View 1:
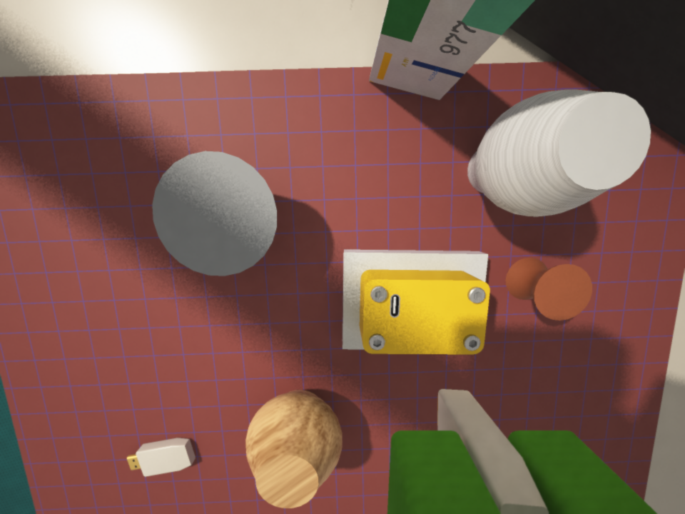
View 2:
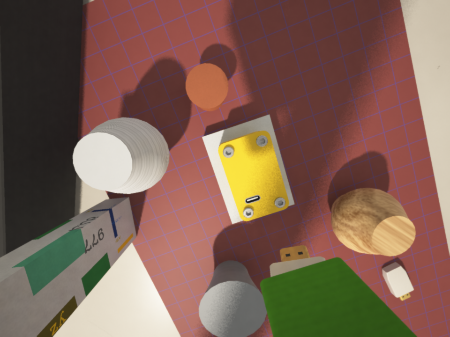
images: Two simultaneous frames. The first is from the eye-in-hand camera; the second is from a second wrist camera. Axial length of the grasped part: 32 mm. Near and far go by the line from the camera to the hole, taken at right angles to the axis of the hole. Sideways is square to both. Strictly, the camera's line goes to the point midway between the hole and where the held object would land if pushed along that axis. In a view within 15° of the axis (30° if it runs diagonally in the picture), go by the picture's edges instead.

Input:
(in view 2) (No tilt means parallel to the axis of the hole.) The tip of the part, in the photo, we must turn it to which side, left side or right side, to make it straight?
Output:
left
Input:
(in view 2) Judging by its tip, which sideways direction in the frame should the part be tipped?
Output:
Left
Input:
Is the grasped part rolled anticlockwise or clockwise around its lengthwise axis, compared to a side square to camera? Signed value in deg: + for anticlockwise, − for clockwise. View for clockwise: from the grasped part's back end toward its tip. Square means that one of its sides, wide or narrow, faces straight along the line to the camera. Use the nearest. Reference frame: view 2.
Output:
1
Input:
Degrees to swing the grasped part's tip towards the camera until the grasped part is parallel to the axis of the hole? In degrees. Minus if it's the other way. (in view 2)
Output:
-4
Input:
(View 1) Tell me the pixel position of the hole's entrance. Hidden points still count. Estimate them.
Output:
[394, 305]
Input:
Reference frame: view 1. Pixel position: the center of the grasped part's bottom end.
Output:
[443, 410]
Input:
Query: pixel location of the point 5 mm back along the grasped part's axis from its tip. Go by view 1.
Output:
[450, 422]
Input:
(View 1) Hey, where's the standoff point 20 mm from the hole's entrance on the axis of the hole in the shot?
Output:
[407, 326]
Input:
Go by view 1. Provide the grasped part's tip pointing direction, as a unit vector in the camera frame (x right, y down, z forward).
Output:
[0.09, 0.03, 1.00]
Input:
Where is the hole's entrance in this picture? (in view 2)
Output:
[252, 199]
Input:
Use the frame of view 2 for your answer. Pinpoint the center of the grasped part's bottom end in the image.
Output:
[292, 249]
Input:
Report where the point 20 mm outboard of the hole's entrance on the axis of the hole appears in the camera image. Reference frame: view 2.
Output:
[259, 213]
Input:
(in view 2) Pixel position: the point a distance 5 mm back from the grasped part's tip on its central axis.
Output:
[296, 261]
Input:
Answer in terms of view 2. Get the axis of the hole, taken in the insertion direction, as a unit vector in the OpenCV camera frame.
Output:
[-0.02, -0.17, 0.99]
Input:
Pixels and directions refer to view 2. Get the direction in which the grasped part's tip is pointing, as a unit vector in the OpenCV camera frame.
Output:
[0.14, -0.33, 0.93]
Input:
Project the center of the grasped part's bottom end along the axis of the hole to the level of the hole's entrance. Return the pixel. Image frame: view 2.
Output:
[259, 196]
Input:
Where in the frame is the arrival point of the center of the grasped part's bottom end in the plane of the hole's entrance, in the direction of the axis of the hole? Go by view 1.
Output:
[394, 317]
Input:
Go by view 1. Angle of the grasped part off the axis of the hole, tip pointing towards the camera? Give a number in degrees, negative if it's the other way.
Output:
-13
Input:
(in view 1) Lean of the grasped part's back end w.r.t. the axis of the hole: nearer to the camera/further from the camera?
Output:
nearer
